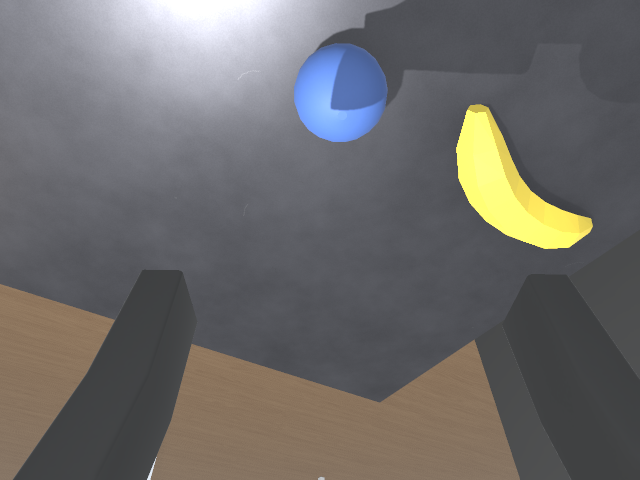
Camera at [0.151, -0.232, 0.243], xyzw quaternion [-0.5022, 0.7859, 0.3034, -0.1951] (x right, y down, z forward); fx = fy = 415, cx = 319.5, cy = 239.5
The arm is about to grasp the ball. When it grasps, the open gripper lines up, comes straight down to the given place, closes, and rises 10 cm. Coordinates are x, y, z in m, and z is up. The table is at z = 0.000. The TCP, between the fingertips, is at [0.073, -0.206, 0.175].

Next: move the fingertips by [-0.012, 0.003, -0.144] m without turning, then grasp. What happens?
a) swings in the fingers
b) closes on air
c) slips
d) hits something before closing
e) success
e

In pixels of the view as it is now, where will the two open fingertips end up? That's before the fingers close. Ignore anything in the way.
[261, 102] and [416, 105]

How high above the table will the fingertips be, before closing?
0.031 m
